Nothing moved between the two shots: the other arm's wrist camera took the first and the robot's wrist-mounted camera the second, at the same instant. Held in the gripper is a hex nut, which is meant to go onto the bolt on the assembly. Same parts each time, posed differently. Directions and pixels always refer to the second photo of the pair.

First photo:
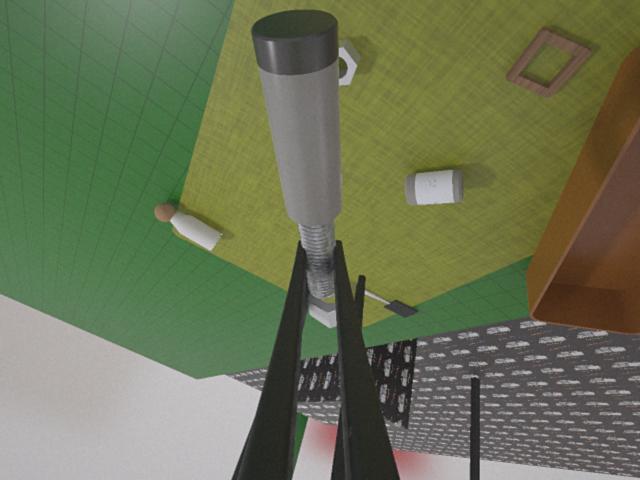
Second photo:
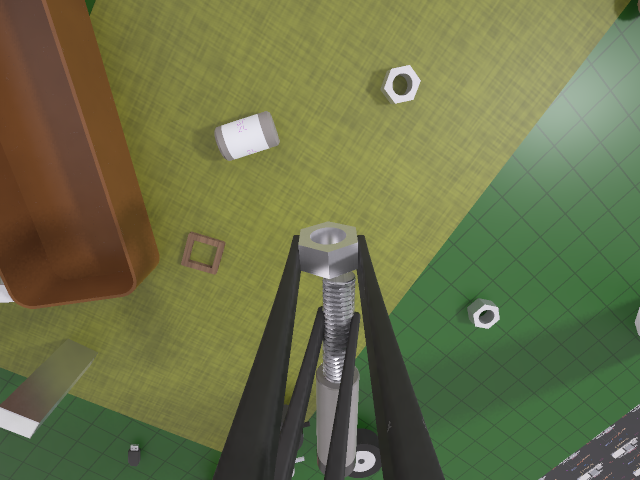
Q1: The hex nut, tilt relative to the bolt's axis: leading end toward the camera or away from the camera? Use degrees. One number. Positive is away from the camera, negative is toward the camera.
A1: 6
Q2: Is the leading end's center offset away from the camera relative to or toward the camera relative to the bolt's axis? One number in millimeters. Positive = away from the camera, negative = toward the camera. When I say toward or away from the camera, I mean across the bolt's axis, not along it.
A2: 1.7
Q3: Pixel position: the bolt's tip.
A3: [338, 274]
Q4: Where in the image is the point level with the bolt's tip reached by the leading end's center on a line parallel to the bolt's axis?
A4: [329, 273]
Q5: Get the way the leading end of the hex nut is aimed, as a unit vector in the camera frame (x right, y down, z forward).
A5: [0.06, 0.88, 0.47]

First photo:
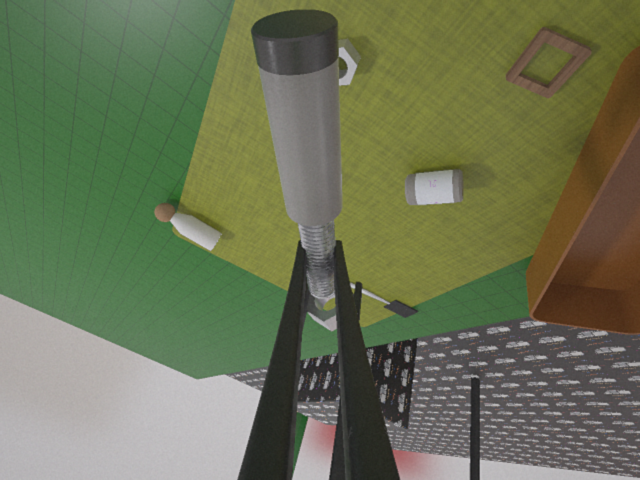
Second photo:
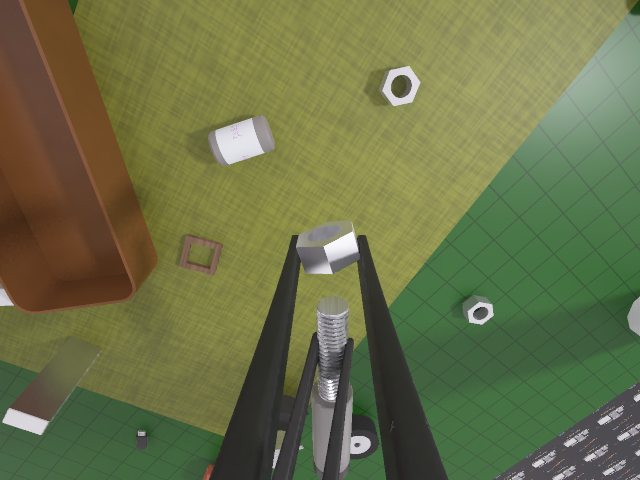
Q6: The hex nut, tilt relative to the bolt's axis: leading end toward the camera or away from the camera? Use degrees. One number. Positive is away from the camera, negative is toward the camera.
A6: -5
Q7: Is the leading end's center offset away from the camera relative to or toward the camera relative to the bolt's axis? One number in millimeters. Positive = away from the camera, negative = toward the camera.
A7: 6.3
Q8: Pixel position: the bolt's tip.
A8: [332, 305]
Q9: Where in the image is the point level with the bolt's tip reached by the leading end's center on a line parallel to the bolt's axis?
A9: [332, 297]
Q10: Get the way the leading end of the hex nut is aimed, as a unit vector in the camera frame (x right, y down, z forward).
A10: [0.30, 0.88, 0.36]

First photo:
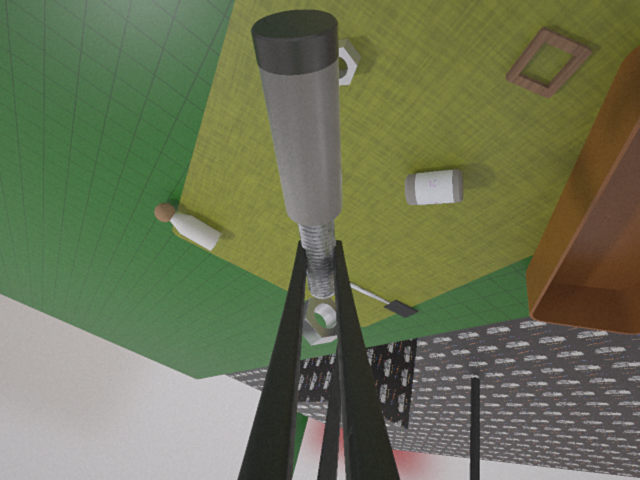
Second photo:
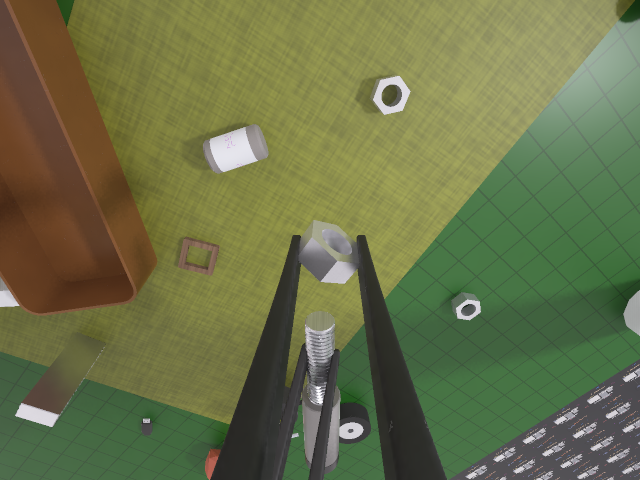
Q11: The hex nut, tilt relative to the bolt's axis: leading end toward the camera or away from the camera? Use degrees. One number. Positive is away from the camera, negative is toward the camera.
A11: 4
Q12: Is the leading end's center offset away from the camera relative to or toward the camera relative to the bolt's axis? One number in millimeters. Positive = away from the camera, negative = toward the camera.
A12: 1.9
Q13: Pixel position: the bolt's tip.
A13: [319, 320]
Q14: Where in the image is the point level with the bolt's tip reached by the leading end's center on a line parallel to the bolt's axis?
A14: [321, 318]
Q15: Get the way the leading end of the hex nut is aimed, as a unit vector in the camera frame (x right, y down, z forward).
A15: [-0.53, 0.70, 0.47]
